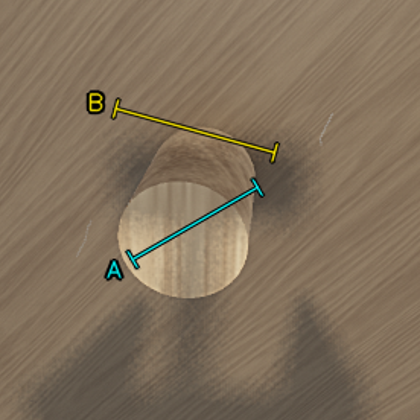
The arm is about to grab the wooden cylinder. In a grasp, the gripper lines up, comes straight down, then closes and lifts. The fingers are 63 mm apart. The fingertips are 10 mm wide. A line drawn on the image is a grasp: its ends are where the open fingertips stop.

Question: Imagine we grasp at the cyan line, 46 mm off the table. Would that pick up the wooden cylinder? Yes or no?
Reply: Yes
